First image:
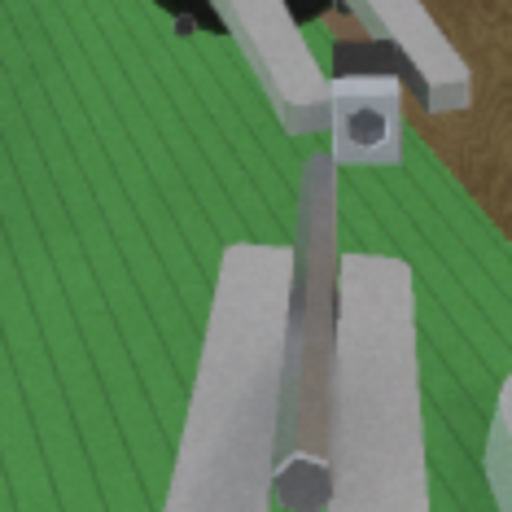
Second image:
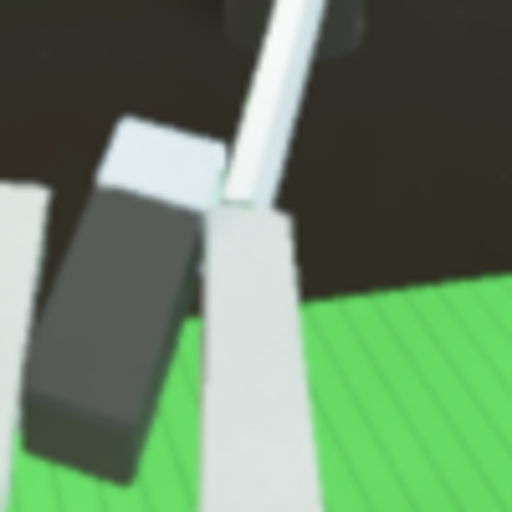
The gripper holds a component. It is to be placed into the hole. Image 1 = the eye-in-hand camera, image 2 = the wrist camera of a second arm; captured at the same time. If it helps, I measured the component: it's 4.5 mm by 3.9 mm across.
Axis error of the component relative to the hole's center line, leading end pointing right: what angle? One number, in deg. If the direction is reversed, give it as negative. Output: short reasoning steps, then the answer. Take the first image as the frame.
Leading end at [320, 168]
50 mm back along its center line: [310, 363]
If it were straight, that would be at [302, 410]
The difference has a component of 7.2 px right
At about 12.84 px/mm, that's 7.2 / 12.84 = 0.6 mm
Its tail end leans asin(0.6 / 50) = 1° that way, so its leading end points left
Final answer: -1

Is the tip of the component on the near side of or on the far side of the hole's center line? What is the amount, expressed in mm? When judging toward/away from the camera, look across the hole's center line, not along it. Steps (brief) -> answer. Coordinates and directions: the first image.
The first image: leading end at [320, 168], hole at [366, 129]
The second image: leading end at [241, 215], hole at [173, 164]
Let g be the gap along the axis, d the offset away from the first image's camera, and s the offset to the right in the first image
s ≈ -5.6 mm
In the first image it looks 4.5 mm out along the axis: 0.34 g + 0.94 d + 0.06 s = 4.5
In the second image it looks -1.8 mm out along the axis: 0.82 g - 0.55 d - 0.14 s = -1.8
Solving: g = 0.2 mm, d = 5.1 mm
Final answer: Far side, 5.1 mm

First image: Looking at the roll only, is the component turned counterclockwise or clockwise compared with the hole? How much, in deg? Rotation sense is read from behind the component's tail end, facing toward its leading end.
Hard to tell from this view: somewhere between 14° clockwise and 15° counterclockwise. A closer look or another angle would help.

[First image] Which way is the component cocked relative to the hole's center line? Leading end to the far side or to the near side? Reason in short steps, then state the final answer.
Leading end at [320, 168]
50 mm back along its center line: [310, 363]
If it were straight, that would be at [302, 410]
The difference has a component of 45.7 px to the near side
At about 11.81 px/mm, that's 45.7 / 11.81 = 3.9 mm
Its tail end leans asin(3.9 / 50) = 4° that way, so its leading end points to the far side
Final answer: Far side
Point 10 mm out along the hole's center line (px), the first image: [368, 159]
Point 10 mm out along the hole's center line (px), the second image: [206, 73]
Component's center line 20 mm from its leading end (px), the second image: [292, 28]
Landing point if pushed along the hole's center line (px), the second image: [240, 218]
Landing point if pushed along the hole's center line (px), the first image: [320, 167]
